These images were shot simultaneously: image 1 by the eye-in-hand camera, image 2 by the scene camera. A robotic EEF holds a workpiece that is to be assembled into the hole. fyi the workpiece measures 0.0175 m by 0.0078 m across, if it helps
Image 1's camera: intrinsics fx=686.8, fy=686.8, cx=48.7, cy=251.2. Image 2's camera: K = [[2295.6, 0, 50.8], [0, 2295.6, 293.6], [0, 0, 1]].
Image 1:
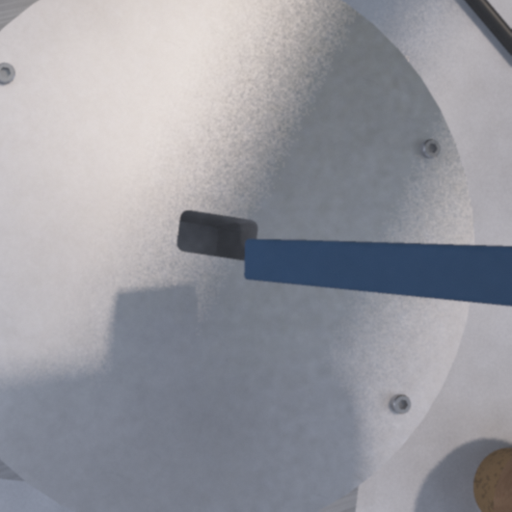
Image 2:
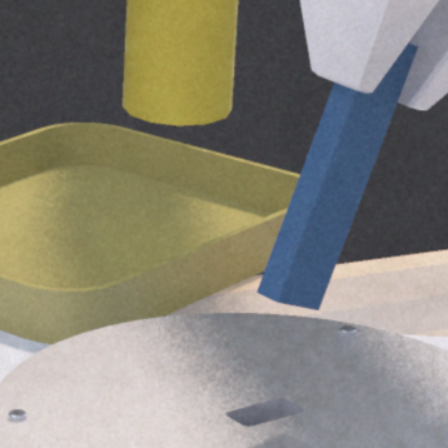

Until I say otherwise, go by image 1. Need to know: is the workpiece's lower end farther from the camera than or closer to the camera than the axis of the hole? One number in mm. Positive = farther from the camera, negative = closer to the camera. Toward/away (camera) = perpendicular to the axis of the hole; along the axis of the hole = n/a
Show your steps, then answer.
Image 1: leading end at (277, 259), hole at (217, 235)
Image 2: leading end at (287, 301), hole at (265, 412)
Let g be the gap along the axis, d the offset away from image 1's camera, and s the offset downward in image 1
s ≈ 6.1 mm
In image 1 it looks 10.6 mm out along the axis: 0.37 g + 0.93 d - 0.05 s = 10.6
In image 2 it looks 27.9 mm out along the axis: 0.91 g + 0.33 d - 0.25 s = 27.9
Solving: g = 32.8 mm, d = -1.3 mm
Answer: -1.3
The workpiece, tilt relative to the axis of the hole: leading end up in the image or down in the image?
Up
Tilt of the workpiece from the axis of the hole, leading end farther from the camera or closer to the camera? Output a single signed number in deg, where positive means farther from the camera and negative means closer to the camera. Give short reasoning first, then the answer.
If it were straight, the workpiece would be seen about 26° from end-on
It's seen about 48° from end-on
Its back end leans 48 - 26 = 22° farther from the camera, so its leading end points closer to the camera
Answer: -22
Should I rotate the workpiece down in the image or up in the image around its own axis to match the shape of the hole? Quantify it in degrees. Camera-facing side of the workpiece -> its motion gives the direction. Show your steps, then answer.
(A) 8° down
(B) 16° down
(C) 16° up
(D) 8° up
Across its leading end, its midline runs from (276, 279) to (278, 239)
Matched to the hole, that would run from (275, 278) to (280, 239)
So it's rolled about 8° down in the image
Answer: D
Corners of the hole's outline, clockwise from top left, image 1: (181, 208), (259, 220), (253, 262), (175, 250)
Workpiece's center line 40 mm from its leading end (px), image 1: (493, 272)
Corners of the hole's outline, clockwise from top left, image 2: (222, 413), (283, 396), (307, 410), (246, 427)
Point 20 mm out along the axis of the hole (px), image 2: (269, 340)
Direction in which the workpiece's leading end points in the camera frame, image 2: [-0.33, 0.93, 0.16]
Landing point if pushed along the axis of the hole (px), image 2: (280, 420)
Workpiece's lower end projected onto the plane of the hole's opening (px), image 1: (215, 261)
